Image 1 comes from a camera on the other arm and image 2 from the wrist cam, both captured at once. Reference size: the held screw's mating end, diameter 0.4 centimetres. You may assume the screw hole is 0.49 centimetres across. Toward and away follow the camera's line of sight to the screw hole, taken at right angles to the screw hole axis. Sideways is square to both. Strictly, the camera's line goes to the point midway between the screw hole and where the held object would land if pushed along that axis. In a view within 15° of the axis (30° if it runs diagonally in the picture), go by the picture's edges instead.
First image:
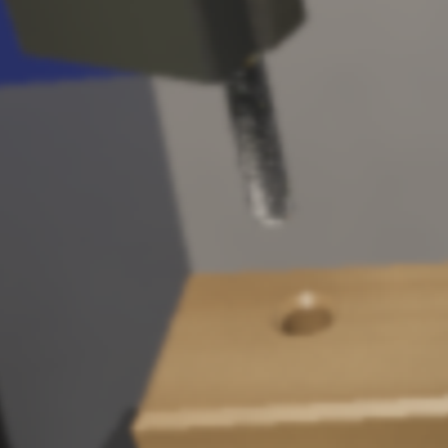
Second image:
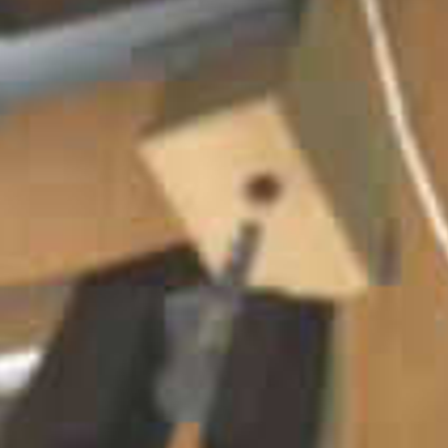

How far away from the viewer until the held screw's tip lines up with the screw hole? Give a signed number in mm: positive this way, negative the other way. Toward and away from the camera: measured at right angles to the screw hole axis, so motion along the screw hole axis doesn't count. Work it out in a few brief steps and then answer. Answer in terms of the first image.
The first image: tip at (272, 213), screw hole at (305, 314)
The second image: tip at (249, 230), screw hole at (264, 191)
Let g be the gap along the axis, d the offset away from the first image's camera, and s the offset to the right in the first image
s ≈ -1.2 mm
In the first image it looks 9.8 mm out along the axis: 0.79 g + 0.61 d = 9.8
In the second image it looks 5.5 mm out along the axis: 0.57 g - 0.68 d + 0.46 s = 5.5
Solving: g = 11.7 mm, d = 0.9 mm
Answer: -0.9
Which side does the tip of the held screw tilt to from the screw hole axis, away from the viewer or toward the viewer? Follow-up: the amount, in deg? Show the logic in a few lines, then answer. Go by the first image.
If it were straight, the held screw would be seen about 56° from end-on
It's seen about 56° from end-on
Its back end leans 56 - 56 = 0°
Answer: 0°
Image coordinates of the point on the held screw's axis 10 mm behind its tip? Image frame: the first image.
(253, 122)
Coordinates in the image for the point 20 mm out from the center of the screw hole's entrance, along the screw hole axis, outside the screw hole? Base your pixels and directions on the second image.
(238, 276)
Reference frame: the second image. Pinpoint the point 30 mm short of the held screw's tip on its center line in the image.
(199, 383)
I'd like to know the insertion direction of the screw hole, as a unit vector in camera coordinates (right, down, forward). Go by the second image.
[0.01, -0.48, 0.88]
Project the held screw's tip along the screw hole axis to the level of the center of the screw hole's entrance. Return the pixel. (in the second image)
(264, 182)
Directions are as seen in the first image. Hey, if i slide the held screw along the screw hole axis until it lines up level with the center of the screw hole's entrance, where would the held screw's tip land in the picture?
(292, 311)
